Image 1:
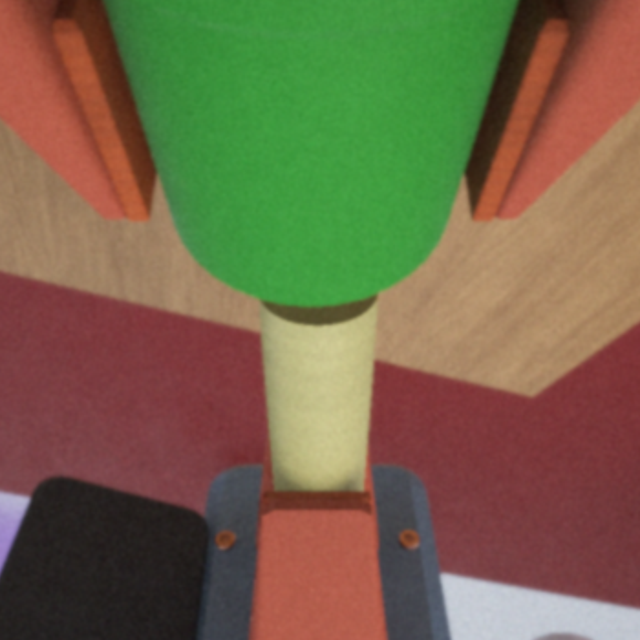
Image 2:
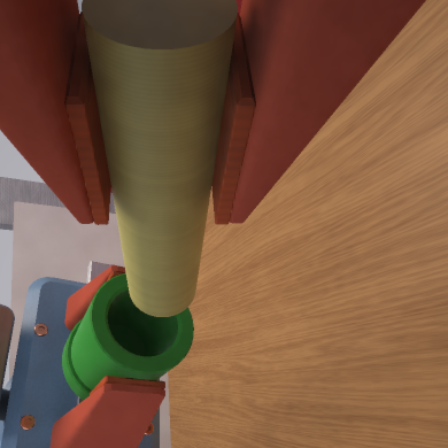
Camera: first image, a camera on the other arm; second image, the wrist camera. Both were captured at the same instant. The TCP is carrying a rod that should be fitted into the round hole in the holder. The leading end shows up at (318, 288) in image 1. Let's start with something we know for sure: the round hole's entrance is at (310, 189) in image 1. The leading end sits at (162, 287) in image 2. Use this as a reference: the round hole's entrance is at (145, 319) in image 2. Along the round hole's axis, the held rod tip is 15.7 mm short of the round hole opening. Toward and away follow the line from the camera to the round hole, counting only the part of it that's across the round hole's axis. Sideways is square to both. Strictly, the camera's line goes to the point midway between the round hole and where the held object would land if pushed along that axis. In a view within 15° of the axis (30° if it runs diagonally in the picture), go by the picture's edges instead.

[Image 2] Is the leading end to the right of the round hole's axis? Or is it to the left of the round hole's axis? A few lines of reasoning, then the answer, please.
Leading end at (162, 287), round hole at (145, 319)
Gap along the axis ≈ 15.7 mm
Pushed straight in, it lands at (139, 315)
Its miss has a component of 6.8 px to the left
Scale that way ≈ 3.95 px/mm
Offset = 6.8 / 3.95 = 1.7 mm
Answer: Left
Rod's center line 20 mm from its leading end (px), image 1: (318, 403)
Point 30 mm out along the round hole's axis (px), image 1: (310, 334)
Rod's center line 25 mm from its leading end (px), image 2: (161, 207)
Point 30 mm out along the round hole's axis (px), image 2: (197, 257)
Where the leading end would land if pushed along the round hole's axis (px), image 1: (320, 200)
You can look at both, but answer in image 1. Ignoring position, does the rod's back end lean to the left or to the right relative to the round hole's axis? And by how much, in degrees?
Right, 1°
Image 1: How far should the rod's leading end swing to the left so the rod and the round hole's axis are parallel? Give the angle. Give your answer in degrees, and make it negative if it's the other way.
-1
